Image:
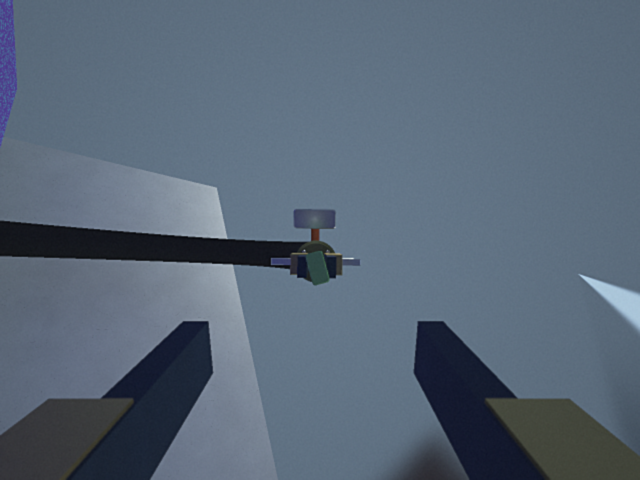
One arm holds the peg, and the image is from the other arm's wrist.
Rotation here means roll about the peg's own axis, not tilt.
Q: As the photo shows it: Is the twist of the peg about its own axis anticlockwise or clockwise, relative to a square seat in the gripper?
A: anticlockwise
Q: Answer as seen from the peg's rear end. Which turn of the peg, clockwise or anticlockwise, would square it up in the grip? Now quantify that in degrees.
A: 16° anticlockwise
